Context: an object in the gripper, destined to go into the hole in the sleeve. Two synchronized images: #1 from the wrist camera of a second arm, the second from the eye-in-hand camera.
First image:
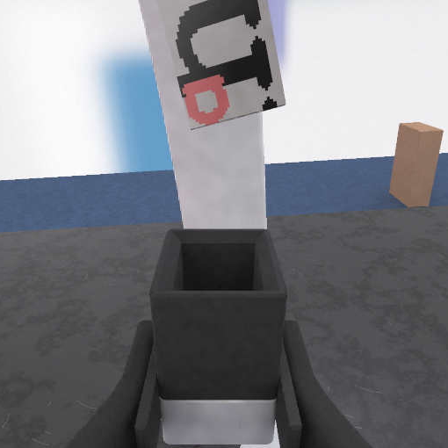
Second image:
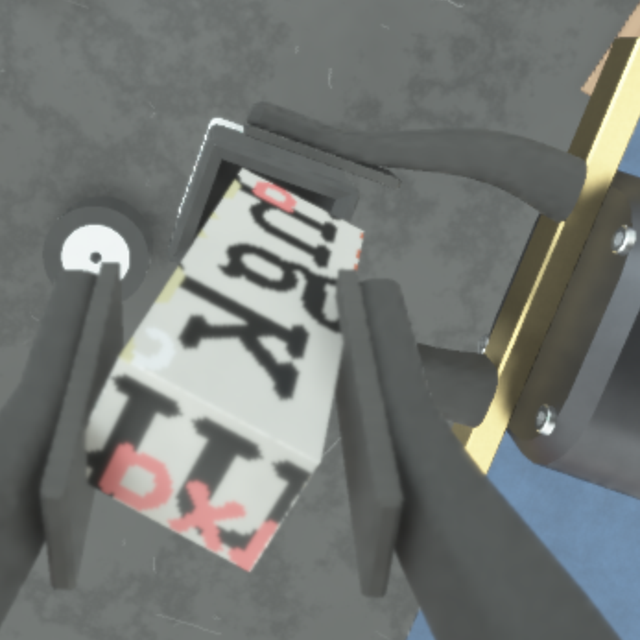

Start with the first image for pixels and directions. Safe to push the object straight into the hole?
No. Swing the object's back end 14° right and 9° towards the camera, pivoting on its tip. Roll it 6° counterclockwise, as seen from its back end. Shift the object 3.6 mm left. Then slide it straight in.
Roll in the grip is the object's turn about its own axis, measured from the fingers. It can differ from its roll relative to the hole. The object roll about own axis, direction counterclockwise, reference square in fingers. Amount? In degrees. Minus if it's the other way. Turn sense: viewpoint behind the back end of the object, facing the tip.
-23
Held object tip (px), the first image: (241, 116)
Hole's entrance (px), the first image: (218, 256)
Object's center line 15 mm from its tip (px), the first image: (218, 7)
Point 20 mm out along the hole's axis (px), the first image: (218, 144)
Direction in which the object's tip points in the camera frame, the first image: [0.24, 0.92, 0.32]
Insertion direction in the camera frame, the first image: [0.00, 0.88, 0.47]
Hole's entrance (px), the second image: (263, 225)
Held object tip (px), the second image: (281, 239)
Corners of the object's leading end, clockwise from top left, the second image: (242, 168), (364, 231), (318, 308), (202, 248)
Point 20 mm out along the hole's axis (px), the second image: (269, 256)
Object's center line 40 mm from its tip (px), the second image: (207, 419)
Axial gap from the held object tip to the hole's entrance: 24.2 mm
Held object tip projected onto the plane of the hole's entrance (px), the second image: (271, 204)
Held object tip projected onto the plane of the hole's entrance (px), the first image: (238, 256)
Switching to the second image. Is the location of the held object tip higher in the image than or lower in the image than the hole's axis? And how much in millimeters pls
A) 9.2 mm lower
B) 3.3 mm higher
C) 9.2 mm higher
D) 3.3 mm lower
B
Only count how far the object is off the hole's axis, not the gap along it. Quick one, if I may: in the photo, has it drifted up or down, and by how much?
Up, 3.3 mm
